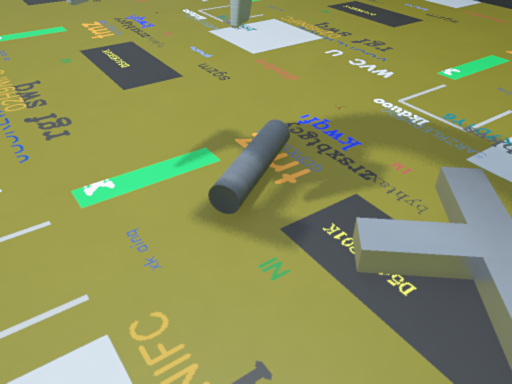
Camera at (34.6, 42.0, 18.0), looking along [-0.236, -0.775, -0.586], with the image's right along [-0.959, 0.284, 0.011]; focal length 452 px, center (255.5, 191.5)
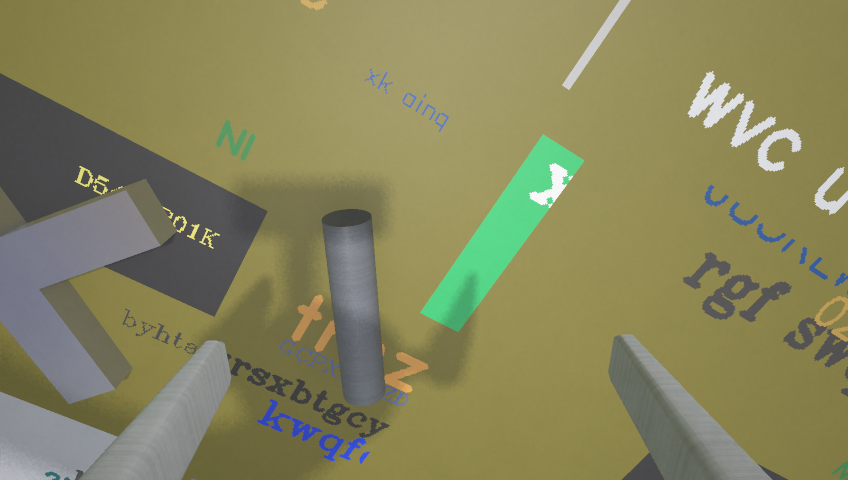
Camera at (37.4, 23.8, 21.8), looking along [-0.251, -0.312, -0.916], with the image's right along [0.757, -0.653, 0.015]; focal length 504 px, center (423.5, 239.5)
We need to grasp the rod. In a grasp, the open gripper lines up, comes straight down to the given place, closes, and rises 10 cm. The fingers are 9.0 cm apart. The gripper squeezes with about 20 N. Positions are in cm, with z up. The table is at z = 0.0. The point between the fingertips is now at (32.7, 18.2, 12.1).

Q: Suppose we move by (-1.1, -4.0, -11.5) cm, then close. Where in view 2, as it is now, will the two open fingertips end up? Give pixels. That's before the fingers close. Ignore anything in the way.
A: (360, 276) and (550, 273)

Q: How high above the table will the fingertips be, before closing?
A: 0.6 cm

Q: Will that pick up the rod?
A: No

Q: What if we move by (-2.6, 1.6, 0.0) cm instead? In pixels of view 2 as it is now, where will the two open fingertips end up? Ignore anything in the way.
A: (103, 380) and (481, 374)

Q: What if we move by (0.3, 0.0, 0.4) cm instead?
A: (229, 365) and (627, 359)

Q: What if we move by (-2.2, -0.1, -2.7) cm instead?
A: (213, 347) and (517, 342)

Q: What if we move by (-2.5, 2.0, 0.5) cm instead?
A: (76, 382) and (476, 375)
